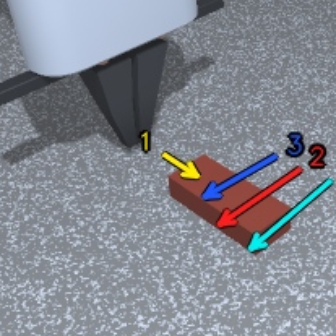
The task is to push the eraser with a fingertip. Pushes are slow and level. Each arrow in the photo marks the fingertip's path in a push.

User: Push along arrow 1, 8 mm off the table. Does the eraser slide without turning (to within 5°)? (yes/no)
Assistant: yes
